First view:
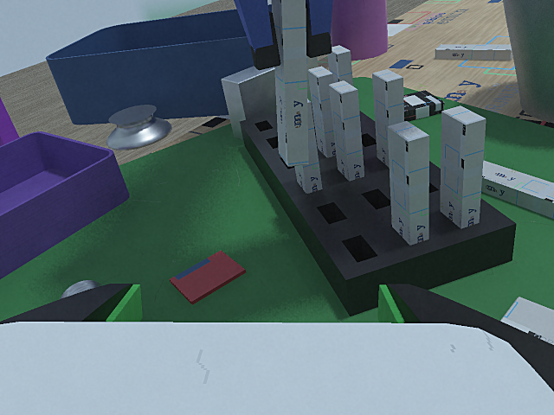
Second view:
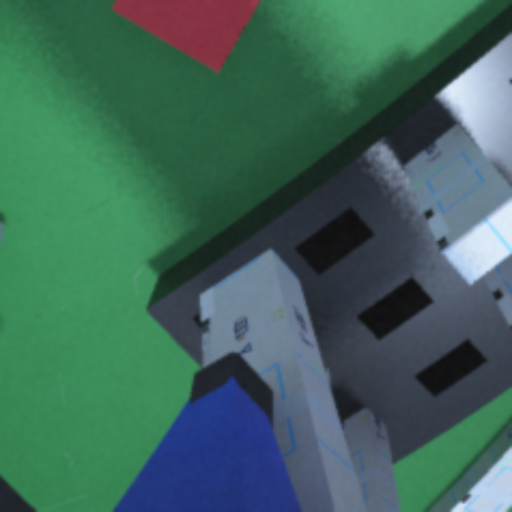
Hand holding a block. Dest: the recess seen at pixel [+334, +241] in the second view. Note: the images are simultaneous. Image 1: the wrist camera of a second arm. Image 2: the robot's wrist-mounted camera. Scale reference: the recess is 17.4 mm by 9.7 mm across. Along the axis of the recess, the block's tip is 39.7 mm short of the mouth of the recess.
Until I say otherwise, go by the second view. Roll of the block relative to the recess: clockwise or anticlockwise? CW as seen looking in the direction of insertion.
Clockwise

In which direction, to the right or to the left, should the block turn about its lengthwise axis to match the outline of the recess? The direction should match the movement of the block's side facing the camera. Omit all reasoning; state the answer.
Left

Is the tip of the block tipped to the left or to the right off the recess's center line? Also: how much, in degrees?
7° left

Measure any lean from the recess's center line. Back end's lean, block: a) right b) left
a

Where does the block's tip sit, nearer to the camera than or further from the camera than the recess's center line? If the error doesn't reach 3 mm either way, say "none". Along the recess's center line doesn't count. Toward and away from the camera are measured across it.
Nearer

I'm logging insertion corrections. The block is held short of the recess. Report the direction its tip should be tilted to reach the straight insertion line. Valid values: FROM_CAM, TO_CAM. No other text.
FROM_CAM

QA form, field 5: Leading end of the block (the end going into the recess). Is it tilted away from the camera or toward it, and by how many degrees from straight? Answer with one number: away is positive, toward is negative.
-4°
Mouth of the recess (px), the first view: x=331, y=212
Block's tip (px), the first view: x=293, y=159
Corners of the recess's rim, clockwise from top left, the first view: x=316, y=207, x=333, y=202, x=347, y=218, x=328, y=224
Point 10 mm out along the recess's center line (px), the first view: x=329, y=195
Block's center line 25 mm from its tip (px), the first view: x=291, y=102
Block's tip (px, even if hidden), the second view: x=249, y=286
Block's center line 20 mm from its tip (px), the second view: x=258, y=344
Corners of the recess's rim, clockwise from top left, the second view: x=293, y=248, x=350, y=206, x=375, y=234, x=318, y=275
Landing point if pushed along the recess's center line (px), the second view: x=258, y=213
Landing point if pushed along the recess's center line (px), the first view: x=305, y=232

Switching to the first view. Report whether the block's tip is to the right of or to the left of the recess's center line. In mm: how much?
14.0 mm left
